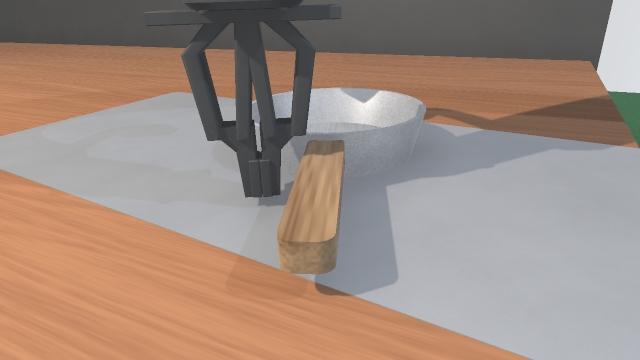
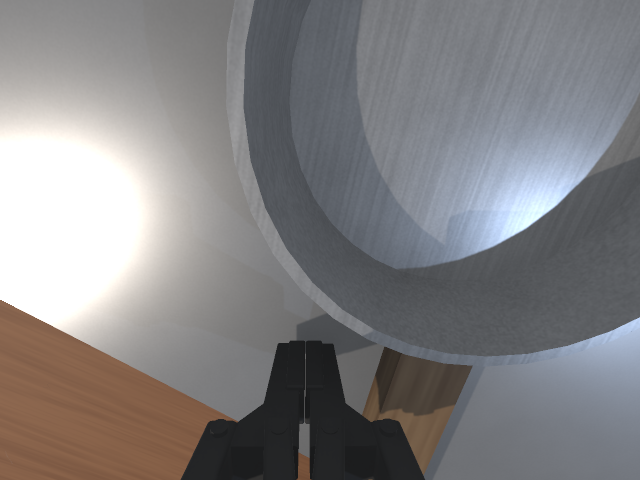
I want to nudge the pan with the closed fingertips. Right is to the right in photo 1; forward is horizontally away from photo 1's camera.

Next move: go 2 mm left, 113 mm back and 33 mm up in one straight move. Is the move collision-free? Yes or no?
Yes
